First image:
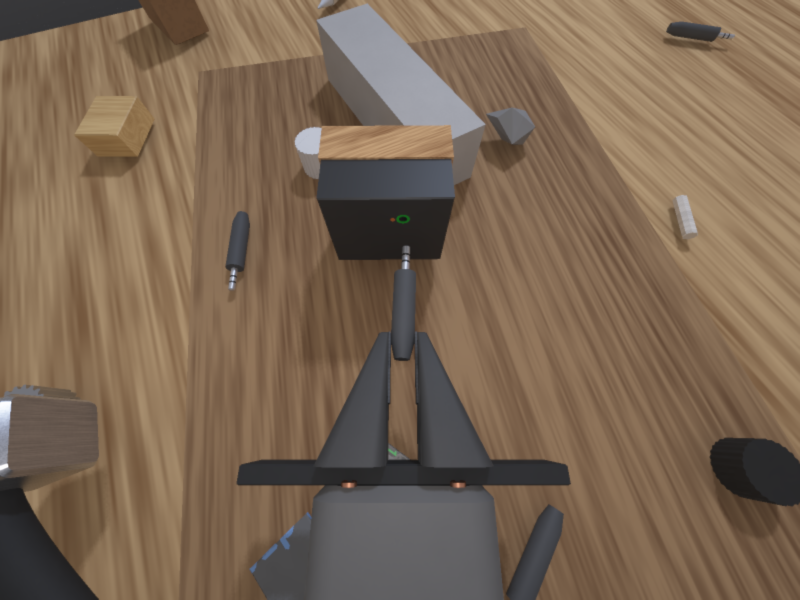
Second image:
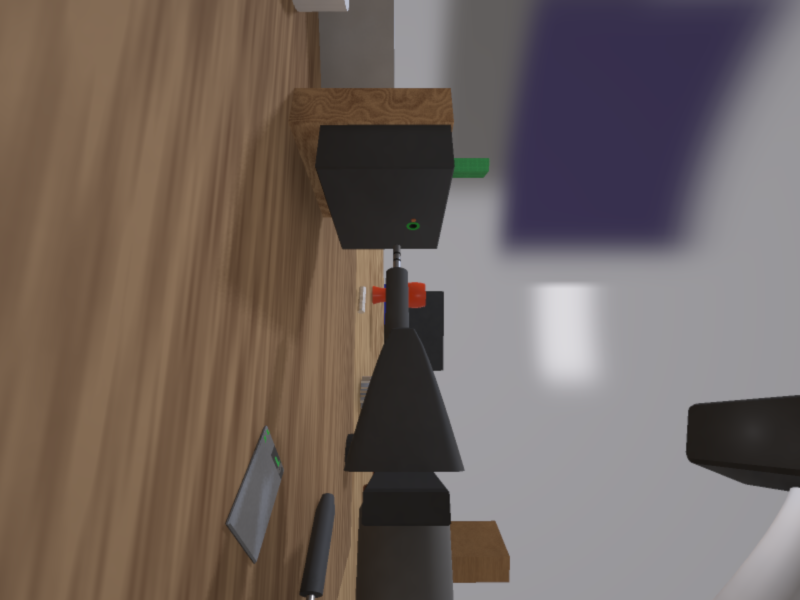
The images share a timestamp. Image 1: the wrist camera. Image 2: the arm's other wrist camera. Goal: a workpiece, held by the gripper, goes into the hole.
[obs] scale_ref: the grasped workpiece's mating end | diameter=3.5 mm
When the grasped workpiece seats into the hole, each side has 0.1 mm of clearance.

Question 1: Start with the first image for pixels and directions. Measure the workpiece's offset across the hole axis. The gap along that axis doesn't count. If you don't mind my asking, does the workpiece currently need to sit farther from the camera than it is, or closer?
closer
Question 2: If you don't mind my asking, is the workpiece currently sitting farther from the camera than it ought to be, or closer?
farther
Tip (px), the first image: (406, 246)
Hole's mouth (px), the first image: (403, 219)
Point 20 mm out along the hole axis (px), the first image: (403, 257)
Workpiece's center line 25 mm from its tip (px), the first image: (404, 296)
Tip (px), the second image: (396, 245)
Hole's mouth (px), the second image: (413, 226)
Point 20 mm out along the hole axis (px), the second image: (414, 264)
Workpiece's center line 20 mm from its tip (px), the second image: (396, 284)
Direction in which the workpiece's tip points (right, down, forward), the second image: [-0.01, -0.91, 0.42]
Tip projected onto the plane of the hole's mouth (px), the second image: (396, 227)
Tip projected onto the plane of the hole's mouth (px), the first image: (405, 229)
